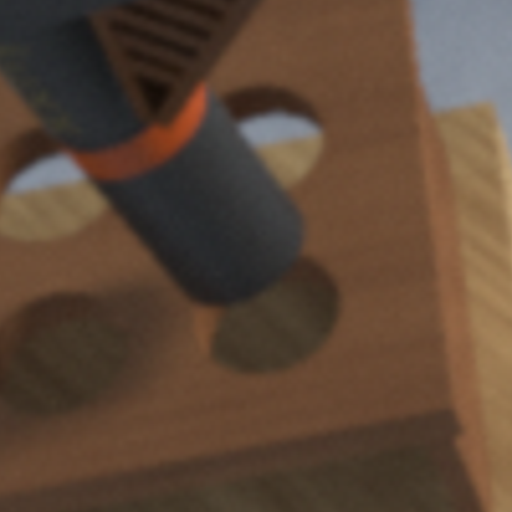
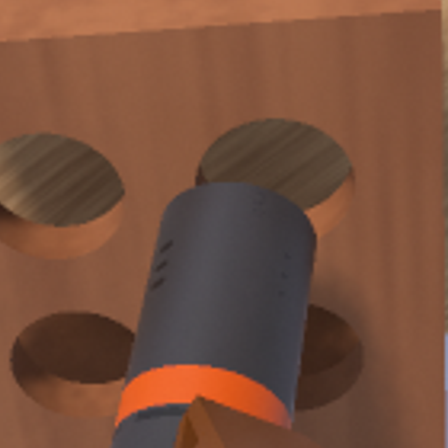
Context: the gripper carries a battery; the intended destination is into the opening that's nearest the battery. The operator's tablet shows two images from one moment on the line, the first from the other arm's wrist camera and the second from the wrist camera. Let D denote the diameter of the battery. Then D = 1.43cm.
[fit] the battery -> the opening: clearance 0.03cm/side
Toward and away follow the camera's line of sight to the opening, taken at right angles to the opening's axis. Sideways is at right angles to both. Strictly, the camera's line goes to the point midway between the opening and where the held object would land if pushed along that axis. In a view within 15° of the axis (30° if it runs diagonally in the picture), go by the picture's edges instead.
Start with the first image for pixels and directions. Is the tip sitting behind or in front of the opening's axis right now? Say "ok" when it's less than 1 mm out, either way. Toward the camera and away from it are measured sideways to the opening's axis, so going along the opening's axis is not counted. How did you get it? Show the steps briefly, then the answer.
The first image: tip at [242, 252], opening at [267, 312]
The second image: tip at [238, 231], opening at [274, 185]
Let g be the gap along the axis, d the offset away from the first image's camera, and s the offset to the right in the first image
s ≈ 0.4 mm
In the first image it looks 6.3 mm out along the axis: 0.6 g + 0.8 d = 6.3
In the second image it looks -3.2 mm across the axis (right is positive): -0.93 d - 0.38 s = -3.2
Solving: g = 6.1 mm, d = 3.3 mm
=> Behind
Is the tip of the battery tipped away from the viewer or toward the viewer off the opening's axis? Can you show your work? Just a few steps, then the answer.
Tip at [242, 252]
30 mm back along its center line: [81, 49]
If it were straight, that would be at [148, 62]
The difference has a component of 46.3 px away from the viewer
At about 8.46 px/mm, that's 46.3 / 8.46 = 5.5 mm
Its back end leans asin(5.5 / 30) = 11° that way, so its tip points toward the viewer
=> Toward
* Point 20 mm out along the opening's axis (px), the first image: [209, 195]
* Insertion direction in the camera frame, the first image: [0.08, 0.46, 0.88]
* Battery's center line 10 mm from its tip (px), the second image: [222, 318]
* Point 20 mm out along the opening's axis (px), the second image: [272, 323]
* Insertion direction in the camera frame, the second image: [0.10, -0.61, 0.78]
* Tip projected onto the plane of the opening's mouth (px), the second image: [240, 192]
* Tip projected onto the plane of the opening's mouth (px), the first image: [259, 286]
